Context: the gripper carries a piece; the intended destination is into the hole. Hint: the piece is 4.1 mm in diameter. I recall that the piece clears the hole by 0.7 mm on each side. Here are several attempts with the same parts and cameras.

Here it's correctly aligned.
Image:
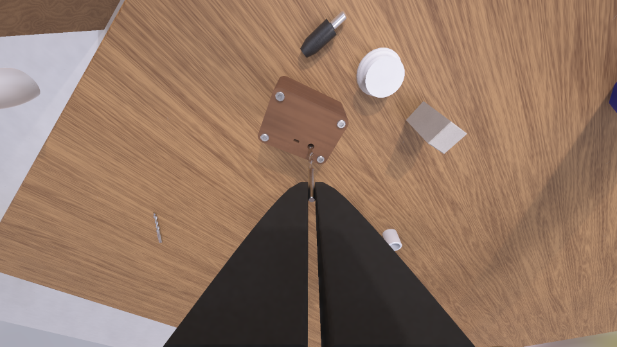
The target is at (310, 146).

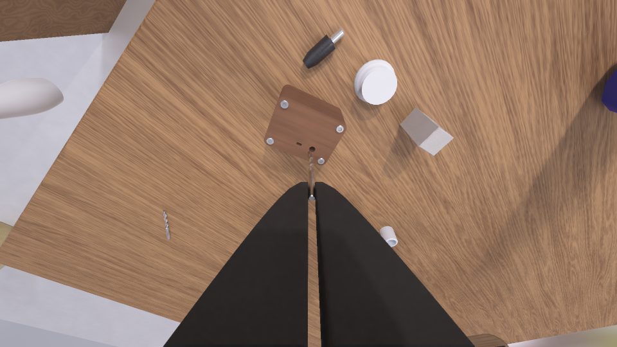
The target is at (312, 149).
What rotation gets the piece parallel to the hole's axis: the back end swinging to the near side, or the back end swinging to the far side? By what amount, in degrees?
5.5 degrees to the far side
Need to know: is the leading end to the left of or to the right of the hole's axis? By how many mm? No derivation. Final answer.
1.6 mm left
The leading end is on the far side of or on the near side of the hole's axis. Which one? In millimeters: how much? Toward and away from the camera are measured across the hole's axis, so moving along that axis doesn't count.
5.0 mm to the near side
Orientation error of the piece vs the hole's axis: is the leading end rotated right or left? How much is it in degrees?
0.6 degrees left
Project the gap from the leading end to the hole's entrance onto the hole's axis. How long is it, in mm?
12.8 mm

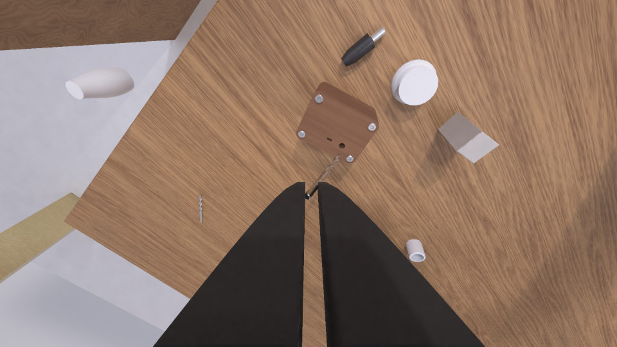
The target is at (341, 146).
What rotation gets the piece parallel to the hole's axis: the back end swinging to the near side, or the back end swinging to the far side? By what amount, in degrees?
3.4 degrees to the far side
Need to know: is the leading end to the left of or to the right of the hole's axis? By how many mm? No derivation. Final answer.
0.9 mm left
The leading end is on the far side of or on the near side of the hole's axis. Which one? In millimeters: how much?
2.3 mm to the near side
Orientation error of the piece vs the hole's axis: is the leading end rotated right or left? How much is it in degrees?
15.1 degrees right
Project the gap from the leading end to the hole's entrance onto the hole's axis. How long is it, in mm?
20.5 mm

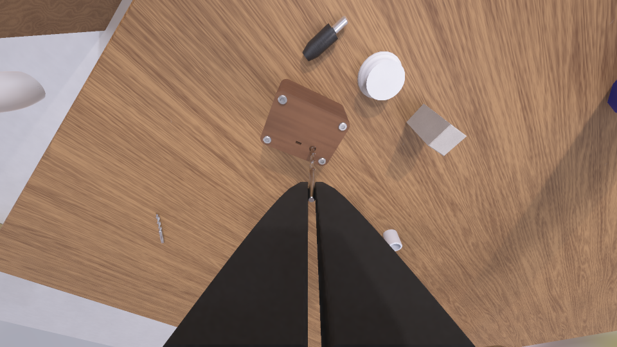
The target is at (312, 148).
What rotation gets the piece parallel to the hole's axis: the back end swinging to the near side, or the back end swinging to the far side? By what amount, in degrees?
0.1 degrees to the far side
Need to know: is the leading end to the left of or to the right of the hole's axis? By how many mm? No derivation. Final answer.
0.1 mm right
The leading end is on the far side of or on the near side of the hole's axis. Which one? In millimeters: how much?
2.5 mm to the near side
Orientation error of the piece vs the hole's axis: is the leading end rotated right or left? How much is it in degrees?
1.5 degrees right
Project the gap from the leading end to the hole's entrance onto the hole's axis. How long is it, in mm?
1.3 mm

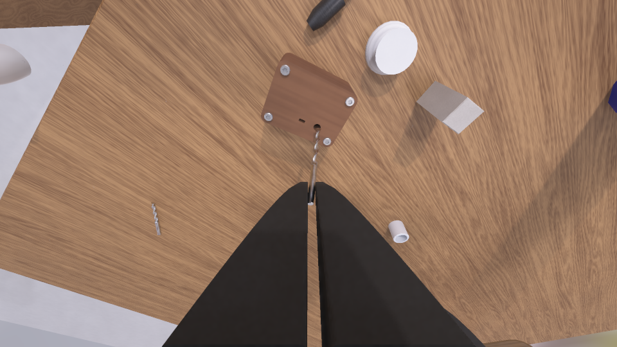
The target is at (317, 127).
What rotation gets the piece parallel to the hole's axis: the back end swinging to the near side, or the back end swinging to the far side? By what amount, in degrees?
19.6 degrees to the near side
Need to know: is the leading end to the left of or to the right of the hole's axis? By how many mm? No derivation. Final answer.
0.9 mm right
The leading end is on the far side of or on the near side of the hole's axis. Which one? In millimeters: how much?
0.6 mm to the near side
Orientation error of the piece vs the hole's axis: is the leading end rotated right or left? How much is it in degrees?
7.9 degrees right
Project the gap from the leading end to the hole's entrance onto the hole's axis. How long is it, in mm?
4.1 mm

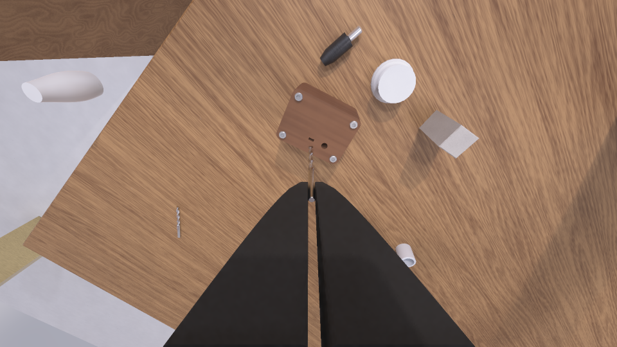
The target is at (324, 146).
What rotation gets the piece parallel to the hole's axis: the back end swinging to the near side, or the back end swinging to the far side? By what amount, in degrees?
5.2 degrees to the near side
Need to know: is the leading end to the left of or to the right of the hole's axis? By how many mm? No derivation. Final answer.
10.8 mm left
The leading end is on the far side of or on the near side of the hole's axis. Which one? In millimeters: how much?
2.3 mm to the near side
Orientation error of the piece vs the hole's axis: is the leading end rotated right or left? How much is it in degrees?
7.2 degrees left
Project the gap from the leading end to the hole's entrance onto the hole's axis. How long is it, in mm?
12.0 mm

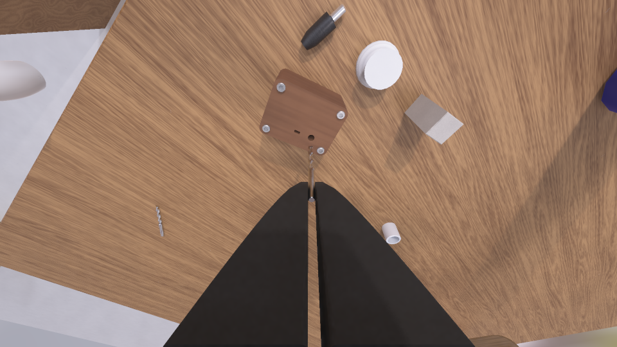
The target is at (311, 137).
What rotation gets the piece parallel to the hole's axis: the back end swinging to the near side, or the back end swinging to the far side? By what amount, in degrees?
0.0 degrees
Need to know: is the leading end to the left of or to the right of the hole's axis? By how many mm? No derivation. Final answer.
0.4 mm left
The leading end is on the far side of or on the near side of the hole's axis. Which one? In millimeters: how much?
3.9 mm to the far side
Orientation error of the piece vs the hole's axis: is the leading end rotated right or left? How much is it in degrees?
0.0 degrees
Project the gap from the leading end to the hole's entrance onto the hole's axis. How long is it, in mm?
7.7 mm

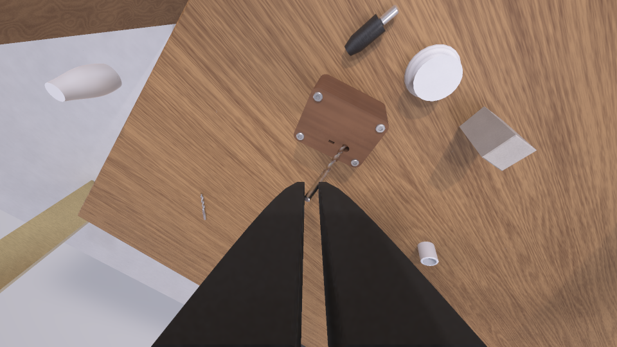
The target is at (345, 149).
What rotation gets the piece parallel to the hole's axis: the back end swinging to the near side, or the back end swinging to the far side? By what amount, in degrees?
3.8 degrees to the near side
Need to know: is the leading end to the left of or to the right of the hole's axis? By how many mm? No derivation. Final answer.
0.9 mm left
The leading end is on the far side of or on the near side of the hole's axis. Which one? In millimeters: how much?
3.6 mm to the near side
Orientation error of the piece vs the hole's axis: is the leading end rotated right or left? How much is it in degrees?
16.4 degrees right
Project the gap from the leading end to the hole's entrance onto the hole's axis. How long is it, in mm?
0.7 mm
